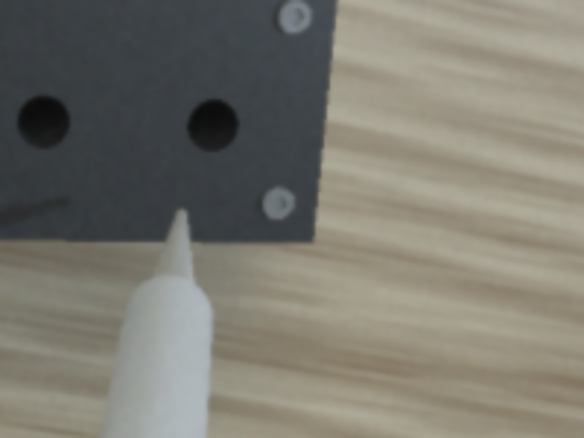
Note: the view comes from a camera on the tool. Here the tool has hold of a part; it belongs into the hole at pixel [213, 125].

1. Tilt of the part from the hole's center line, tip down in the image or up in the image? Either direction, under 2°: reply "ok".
ok

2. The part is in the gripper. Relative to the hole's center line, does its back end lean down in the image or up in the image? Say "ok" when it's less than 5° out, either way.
ok

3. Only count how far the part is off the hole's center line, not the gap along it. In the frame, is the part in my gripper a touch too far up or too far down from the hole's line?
down

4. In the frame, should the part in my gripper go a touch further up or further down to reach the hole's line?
up

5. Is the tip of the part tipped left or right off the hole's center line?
right
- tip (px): [181, 214]
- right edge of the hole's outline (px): [238, 125]
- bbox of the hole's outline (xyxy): [187, 99, 238, 151]
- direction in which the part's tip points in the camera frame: [0.07, -0.43, 0.90]
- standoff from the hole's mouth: 20.3 mm
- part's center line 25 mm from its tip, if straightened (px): [224, 273]
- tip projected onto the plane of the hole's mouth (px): [153, 175]
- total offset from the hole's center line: 9.6 mm
